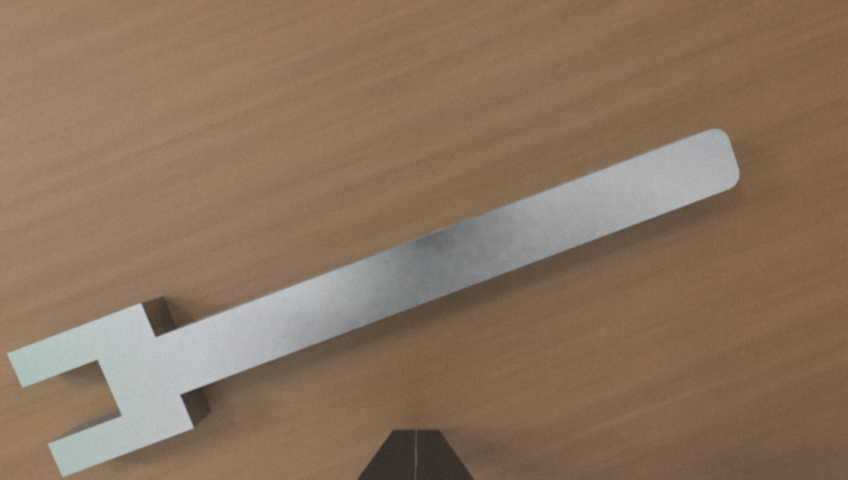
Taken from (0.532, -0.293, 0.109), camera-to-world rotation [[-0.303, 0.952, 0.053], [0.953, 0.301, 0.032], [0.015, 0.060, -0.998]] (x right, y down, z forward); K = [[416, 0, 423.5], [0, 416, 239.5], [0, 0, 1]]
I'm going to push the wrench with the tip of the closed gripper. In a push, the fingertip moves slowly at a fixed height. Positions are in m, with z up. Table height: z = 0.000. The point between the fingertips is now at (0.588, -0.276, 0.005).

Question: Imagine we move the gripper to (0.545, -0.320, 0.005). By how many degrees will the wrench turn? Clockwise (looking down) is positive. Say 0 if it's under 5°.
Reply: 18
